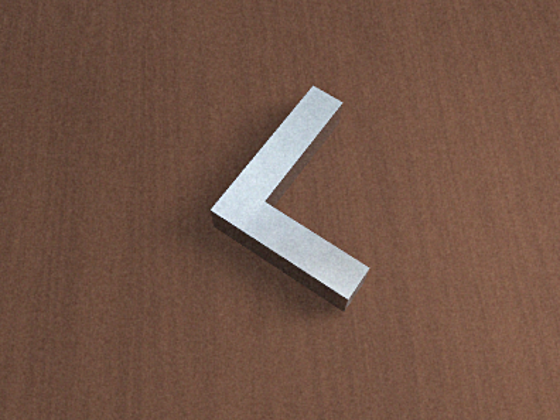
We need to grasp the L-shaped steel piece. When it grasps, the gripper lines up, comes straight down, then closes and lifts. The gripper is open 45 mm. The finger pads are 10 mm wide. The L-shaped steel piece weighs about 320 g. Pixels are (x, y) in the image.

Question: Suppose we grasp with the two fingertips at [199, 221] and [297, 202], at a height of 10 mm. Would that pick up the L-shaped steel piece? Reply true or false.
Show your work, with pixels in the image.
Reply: Way in: clear.
The fingers overlap it by 7 mm from their tips.
Width at the pads: 28 mm
Once gripped, the pads press on it about 20° from head-on.
Weight: about 320 g
Center of mass: [288, 199], 21 mm horizontally from the middle of where it's gripped
The pads can hold that.
Answer: true
